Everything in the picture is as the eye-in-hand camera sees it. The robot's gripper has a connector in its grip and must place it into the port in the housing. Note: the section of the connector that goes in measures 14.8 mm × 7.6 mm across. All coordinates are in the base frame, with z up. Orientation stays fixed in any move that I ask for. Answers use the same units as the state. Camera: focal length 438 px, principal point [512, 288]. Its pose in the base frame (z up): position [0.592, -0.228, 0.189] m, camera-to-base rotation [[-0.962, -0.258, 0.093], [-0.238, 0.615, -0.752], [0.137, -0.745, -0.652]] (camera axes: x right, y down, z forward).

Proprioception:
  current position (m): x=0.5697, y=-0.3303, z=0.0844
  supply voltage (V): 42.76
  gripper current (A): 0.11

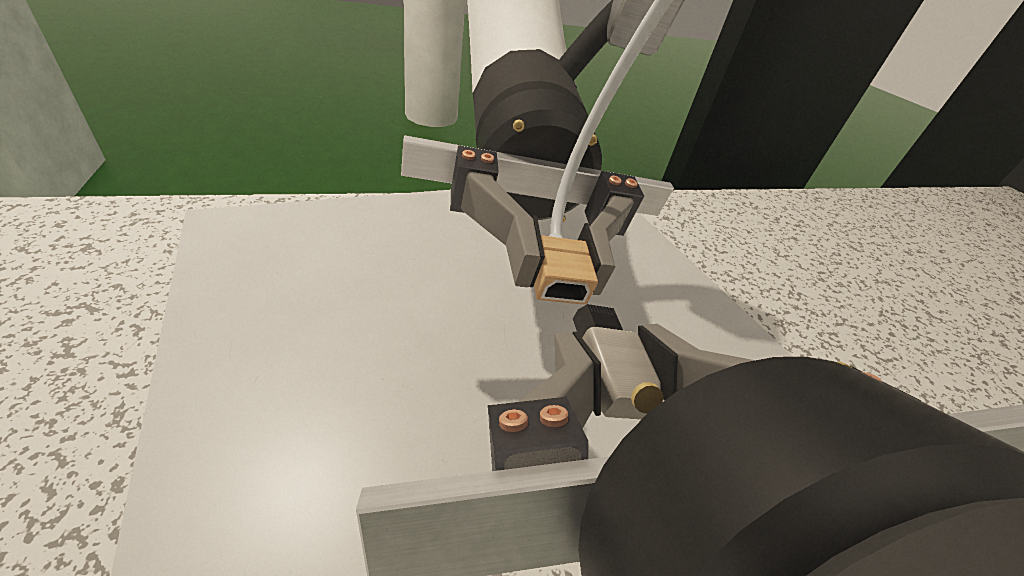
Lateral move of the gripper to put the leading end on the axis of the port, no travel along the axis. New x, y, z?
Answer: x=0.5780, y=-0.3274, z=0.0848
